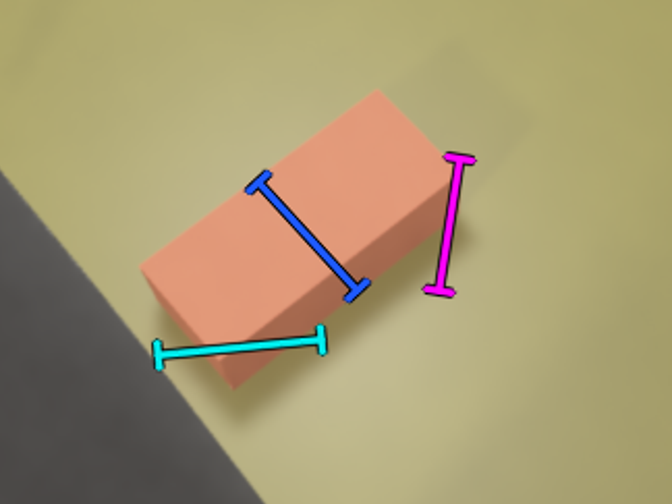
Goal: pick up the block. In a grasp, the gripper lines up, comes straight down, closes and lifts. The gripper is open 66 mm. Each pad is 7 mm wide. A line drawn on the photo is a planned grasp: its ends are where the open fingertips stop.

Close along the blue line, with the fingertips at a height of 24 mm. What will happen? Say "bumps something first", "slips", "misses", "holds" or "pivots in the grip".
holds
